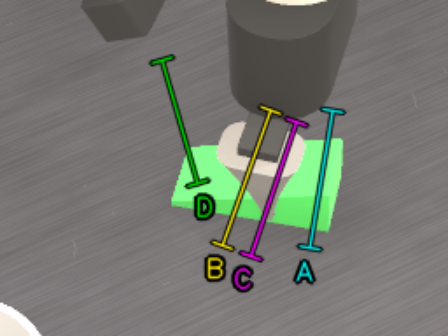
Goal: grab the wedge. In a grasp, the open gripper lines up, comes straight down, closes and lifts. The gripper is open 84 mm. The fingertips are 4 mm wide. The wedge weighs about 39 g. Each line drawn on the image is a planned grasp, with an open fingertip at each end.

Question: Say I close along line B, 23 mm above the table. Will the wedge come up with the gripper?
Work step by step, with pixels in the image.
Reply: Open fingertips: (222, 245) and (270, 110)
Way in: clear.
Between the pads: nothing. They close 7 mm short of it.
Answer: No
